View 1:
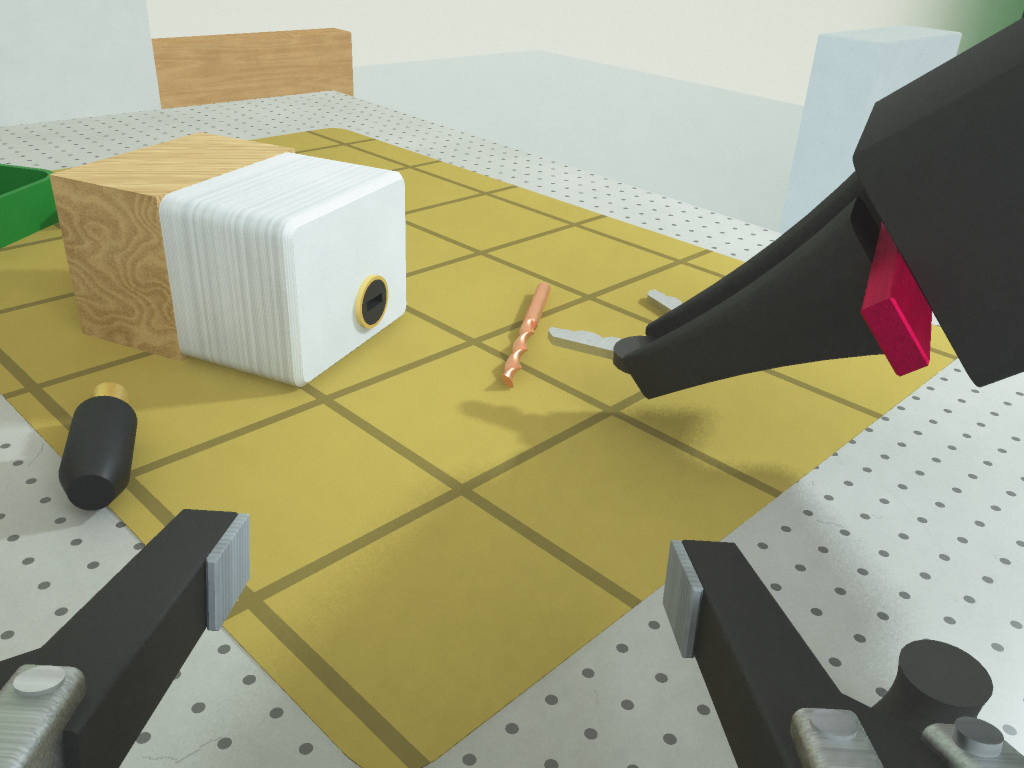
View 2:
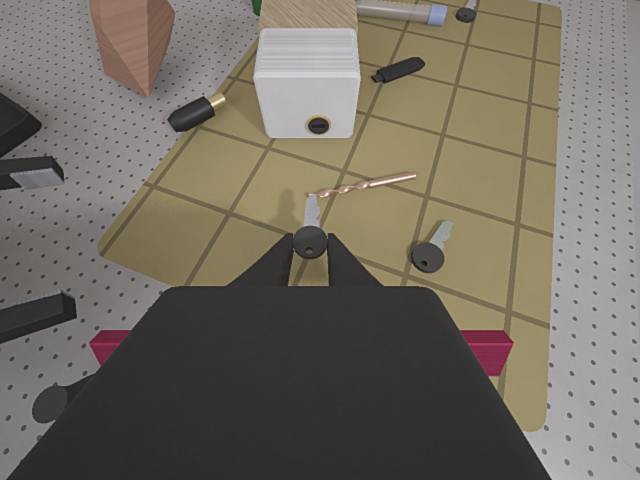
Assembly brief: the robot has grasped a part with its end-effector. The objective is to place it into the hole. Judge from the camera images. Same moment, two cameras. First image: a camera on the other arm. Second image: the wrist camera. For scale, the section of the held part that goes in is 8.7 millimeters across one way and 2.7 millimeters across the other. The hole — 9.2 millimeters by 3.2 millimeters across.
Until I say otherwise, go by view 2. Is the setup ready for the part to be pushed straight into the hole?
Not yet. Swing the part's rear end 4 degrees to the right, pivoting on its tip. Move the part 2.3 mm to the right and 4.5 mm away from the viewer. Then guide it straight in.

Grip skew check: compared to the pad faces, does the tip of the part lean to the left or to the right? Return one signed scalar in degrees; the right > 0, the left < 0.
4
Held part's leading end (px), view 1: [549, 332]
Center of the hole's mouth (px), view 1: [374, 302]
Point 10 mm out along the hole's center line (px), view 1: [401, 308]
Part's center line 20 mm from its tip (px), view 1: [613, 348]
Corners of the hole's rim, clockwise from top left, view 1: [366, 302], [381, 292], [382, 301], [366, 311]
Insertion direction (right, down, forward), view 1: [-0.91, -0.23, 0.33]
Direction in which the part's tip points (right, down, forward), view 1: [-0.88, -0.24, 0.40]
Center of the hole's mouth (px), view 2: [318, 126]
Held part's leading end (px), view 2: [314, 196]
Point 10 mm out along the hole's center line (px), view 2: [318, 137]
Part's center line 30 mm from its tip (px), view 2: [310, 242]
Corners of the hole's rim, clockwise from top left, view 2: [311, 124], [325, 124], [325, 127], [312, 127]
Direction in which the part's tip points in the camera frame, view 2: [0.07, -0.90, 0.43]
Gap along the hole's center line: 60.5 mm
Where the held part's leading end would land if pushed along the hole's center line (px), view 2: [315, 120]
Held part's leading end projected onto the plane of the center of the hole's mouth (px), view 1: [370, 291]
